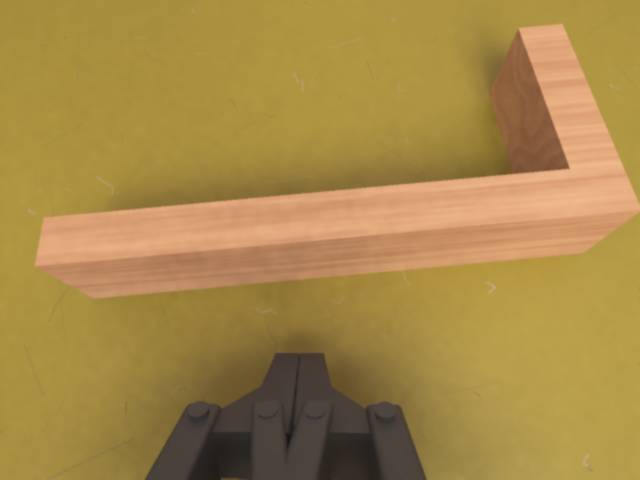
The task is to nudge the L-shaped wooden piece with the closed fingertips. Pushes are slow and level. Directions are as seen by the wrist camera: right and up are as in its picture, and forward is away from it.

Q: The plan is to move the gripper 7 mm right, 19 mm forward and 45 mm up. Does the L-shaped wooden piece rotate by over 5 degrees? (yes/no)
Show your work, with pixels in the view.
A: The push goes from (300, 374) to (324, 211).
In the view, it goes mostly up.
The center of mass is at (392, 206). Projected to the push's height, it's at (391, 210).
The push's line passes left of the center of mass.
Pushing up, left of the center of mass, turns it clockwise.
Answer: yes

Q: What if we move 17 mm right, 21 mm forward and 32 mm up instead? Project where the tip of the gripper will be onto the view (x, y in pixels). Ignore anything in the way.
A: (355, 252)
